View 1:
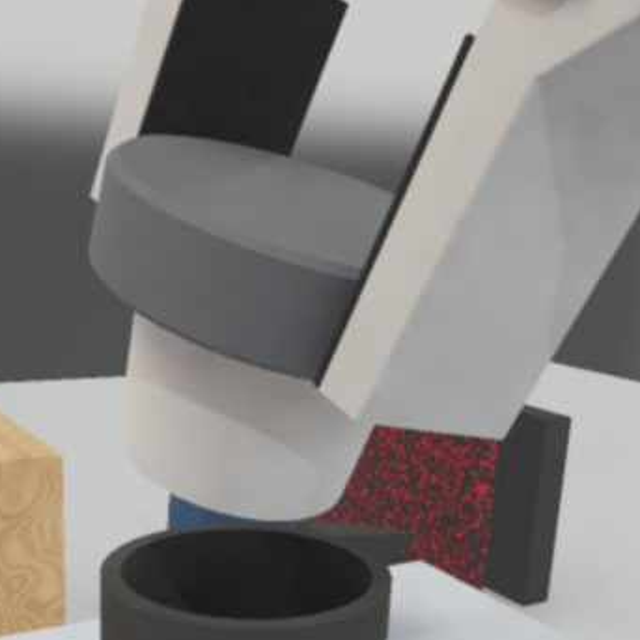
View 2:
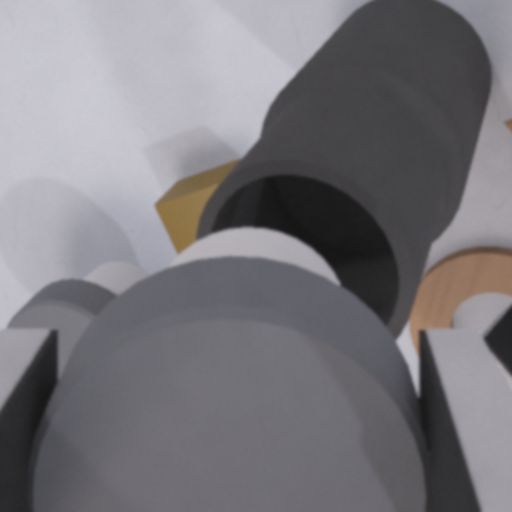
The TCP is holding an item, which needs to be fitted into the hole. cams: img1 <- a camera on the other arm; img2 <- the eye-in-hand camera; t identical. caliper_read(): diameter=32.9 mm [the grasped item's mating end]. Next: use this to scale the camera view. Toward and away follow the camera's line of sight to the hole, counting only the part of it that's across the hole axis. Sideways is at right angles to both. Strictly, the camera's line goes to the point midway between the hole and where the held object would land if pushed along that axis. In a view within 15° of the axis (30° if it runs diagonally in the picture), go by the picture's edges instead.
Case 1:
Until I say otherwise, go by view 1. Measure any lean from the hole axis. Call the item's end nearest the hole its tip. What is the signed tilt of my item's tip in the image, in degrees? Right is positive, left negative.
-13°
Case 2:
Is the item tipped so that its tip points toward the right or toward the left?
Its tip points toward the left.
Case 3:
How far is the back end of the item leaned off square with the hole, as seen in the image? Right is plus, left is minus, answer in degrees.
13°
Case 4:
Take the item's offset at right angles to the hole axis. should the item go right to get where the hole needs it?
yes
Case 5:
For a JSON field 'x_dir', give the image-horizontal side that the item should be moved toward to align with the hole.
right
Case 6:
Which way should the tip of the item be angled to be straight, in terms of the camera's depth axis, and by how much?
Toward the camera, 13°
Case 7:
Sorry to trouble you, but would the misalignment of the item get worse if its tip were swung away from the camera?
Yes
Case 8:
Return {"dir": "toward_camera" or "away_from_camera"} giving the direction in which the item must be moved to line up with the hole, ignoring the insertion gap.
{"dir": "toward_camera"}
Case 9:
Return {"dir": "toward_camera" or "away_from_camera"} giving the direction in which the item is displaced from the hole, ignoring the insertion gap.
{"dir": "away_from_camera"}
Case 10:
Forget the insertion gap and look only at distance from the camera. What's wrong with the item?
Too far from the camera.
